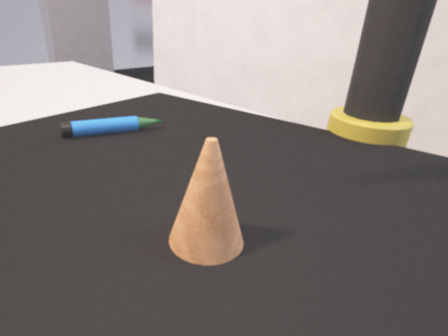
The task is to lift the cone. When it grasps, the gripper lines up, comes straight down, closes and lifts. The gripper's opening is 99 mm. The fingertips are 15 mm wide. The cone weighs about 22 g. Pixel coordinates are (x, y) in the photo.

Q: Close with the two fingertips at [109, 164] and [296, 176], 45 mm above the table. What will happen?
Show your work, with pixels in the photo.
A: Way in: clear.
The fingers overlap it by 18 mm from their tips.
Width at the pads: 15 mm
Once gripped, the pads press on it about 15° from head-on.
Weight: about 22 g
Center of mass: [207, 214], 0 mm horizontally from the middle of where it's gripped
The pads can hold that.
Answer: It's held firmly, and lifts cleanly.
